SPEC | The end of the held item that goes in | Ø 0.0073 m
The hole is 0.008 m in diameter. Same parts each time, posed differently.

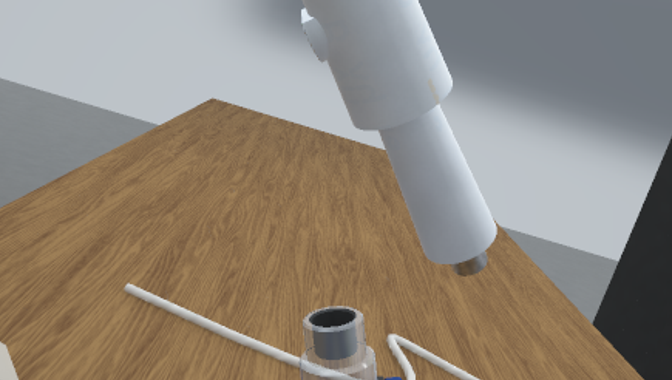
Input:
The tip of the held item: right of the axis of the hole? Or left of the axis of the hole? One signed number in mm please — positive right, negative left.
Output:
26.8
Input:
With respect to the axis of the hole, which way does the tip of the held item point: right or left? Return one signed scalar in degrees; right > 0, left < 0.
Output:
18
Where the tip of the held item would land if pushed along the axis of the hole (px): (471, 281)
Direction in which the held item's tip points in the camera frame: [0.41, 0.77, 0.49]

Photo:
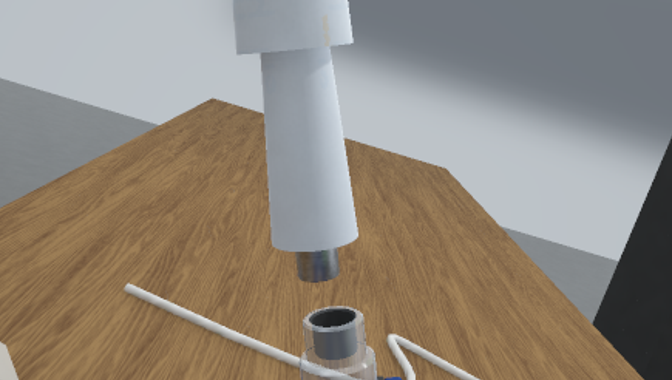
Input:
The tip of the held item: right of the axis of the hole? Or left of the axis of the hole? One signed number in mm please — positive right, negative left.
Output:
-1.6
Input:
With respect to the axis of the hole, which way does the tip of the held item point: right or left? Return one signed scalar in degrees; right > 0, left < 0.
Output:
0
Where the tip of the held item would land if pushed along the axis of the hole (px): (325, 332)
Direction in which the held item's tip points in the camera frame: [0.09, 0.96, 0.26]

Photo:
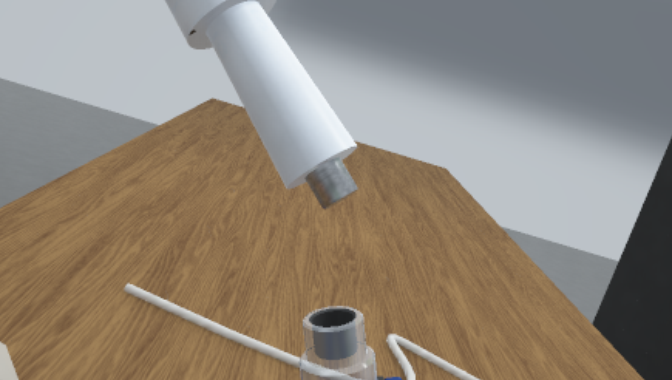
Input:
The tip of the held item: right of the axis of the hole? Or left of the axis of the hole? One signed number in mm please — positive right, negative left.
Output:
3.7
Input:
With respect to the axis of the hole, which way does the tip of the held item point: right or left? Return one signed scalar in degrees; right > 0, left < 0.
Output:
25
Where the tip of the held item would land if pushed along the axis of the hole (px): (352, 312)
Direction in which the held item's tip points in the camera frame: [0.51, 0.86, -0.04]

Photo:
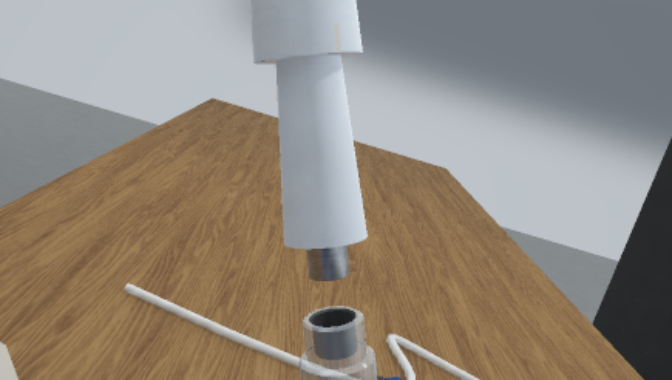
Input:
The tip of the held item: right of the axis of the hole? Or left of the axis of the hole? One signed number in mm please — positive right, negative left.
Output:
0.2
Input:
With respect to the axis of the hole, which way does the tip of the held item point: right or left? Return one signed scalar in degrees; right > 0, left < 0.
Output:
0
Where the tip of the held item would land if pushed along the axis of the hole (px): (334, 322)
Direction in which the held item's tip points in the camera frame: [0.09, 0.98, 0.17]

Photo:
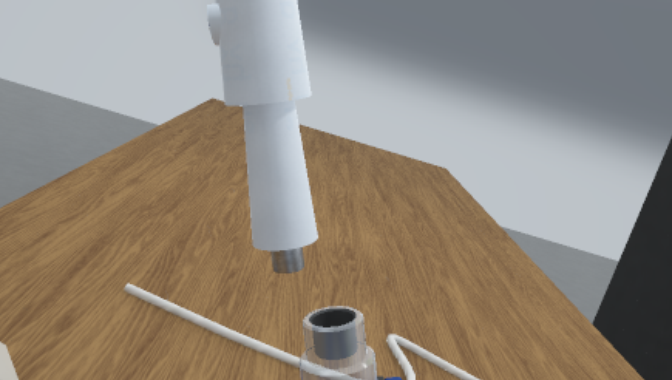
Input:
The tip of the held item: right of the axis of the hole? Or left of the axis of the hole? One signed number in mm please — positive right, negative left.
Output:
-7.7
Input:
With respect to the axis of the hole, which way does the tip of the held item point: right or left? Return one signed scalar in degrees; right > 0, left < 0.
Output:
0
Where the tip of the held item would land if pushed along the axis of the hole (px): (288, 269)
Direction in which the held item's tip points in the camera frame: [0.10, 0.96, 0.26]

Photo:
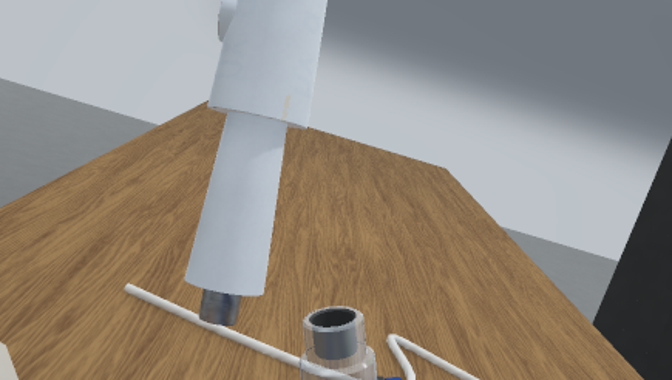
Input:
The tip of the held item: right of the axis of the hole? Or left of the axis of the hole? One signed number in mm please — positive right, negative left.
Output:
-21.0
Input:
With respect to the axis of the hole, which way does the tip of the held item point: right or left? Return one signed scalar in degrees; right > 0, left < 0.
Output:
-19
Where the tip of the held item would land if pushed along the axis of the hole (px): (218, 327)
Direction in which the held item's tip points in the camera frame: [-0.20, 0.98, 0.06]

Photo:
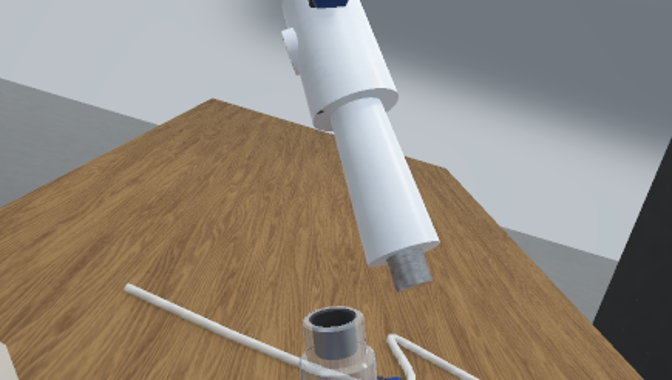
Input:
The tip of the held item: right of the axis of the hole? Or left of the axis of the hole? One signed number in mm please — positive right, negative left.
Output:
15.8
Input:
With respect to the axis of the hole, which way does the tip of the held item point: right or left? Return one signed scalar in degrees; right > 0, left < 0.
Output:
13
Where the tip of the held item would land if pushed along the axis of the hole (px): (415, 296)
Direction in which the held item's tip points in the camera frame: [0.29, 0.93, -0.23]

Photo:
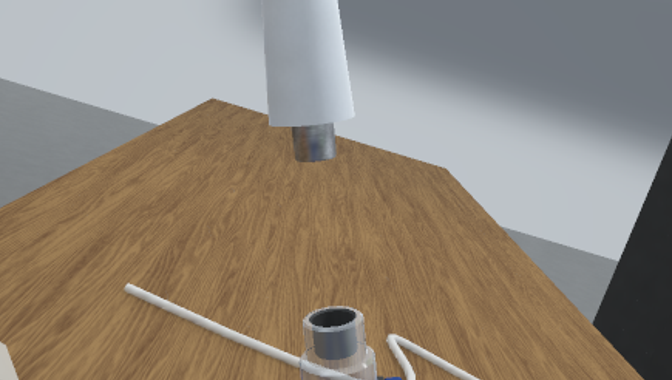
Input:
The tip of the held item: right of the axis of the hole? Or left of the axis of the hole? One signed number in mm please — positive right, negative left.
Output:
0.0
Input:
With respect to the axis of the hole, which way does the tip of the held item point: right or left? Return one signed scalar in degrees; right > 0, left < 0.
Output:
0
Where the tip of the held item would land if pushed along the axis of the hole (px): (332, 317)
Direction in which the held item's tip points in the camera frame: [0.10, 0.96, 0.26]
